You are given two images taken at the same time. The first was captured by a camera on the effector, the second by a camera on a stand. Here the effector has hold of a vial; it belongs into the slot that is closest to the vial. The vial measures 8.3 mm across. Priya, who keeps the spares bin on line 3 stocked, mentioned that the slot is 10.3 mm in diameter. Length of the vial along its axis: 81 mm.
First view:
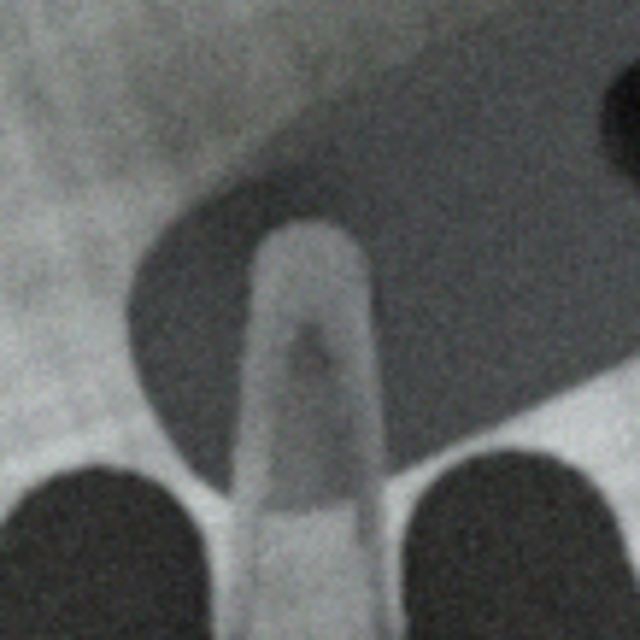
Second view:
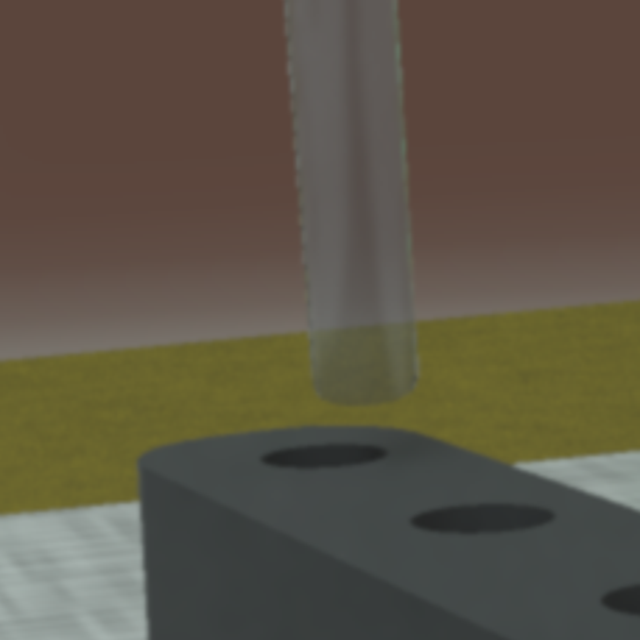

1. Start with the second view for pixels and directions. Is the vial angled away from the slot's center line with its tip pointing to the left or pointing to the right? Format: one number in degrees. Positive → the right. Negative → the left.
2
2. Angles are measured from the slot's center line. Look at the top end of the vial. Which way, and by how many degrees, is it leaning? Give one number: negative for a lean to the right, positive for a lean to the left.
+2°
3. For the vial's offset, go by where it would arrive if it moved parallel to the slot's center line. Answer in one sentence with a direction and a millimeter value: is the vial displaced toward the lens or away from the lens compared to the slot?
It is displaced 1.4 mm toward the lens.
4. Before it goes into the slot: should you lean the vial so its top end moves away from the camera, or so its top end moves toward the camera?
away
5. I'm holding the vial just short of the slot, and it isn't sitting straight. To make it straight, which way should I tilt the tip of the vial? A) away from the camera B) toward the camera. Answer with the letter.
B
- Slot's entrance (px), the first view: (309, 307)
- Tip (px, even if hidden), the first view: (310, 276)
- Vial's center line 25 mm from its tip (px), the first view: (310, 373)
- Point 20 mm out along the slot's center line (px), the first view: (257, 380)
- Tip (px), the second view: (366, 390)
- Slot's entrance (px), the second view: (324, 456)
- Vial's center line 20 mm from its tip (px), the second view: (349, 143)
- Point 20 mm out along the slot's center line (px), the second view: (314, 205)
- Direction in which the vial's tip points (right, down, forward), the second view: [0.12, 0.90, 0.43]
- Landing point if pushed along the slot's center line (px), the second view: (368, 456)
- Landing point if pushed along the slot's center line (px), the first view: (322, 259)
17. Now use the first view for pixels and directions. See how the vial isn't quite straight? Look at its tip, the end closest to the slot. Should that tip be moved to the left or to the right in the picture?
Right
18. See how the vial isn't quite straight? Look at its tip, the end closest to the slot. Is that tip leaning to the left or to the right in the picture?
Left
